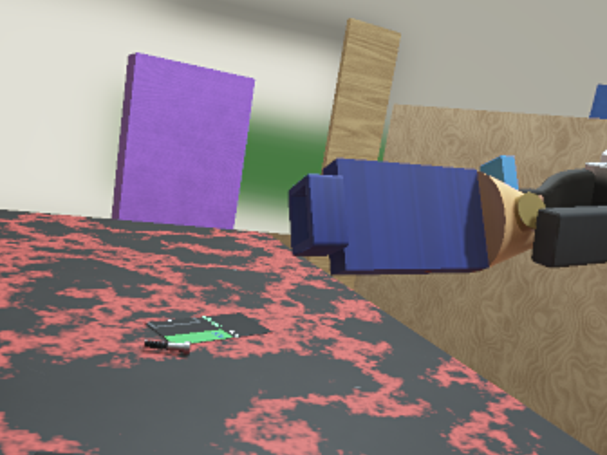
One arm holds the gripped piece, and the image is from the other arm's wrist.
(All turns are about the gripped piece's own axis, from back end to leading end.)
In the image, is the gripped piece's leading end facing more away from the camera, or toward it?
Toward

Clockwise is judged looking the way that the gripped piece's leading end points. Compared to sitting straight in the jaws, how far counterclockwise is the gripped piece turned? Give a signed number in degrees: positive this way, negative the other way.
-26

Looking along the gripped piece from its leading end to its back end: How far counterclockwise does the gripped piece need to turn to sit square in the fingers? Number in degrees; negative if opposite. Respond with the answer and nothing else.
-26

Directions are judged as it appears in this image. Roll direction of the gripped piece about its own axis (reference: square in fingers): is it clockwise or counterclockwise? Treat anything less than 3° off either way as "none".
Counterclockwise
